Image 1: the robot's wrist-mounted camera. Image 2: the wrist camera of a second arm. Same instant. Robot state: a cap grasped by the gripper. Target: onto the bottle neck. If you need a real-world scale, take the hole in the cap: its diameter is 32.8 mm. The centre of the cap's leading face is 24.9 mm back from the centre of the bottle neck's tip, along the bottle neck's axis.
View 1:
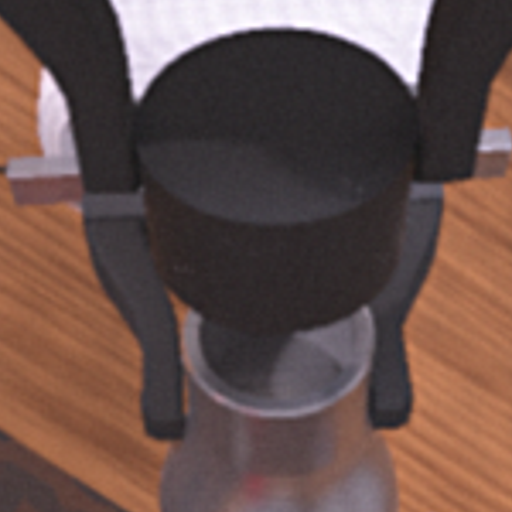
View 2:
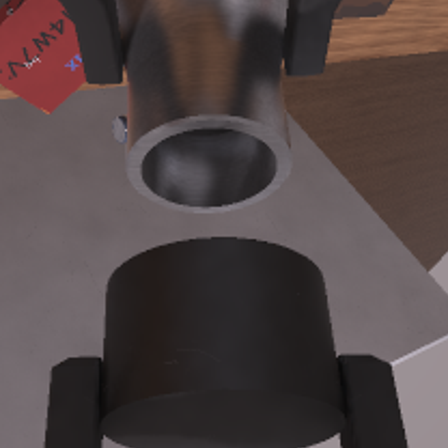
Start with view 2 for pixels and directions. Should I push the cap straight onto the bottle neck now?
Yes. It's lined up and straight, so slide it straight on.
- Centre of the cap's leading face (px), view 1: (275,233)
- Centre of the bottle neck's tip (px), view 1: (276,332)
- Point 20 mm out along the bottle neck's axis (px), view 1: (276,254)
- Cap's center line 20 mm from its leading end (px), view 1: (275,133)
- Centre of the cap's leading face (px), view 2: (214,290)
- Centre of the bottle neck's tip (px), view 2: (208,170)
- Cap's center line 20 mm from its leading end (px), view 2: (220,408)
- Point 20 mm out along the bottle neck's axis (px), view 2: (213,263)
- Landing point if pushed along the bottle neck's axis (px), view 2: (208,171)
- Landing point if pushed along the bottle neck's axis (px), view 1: (276,333)
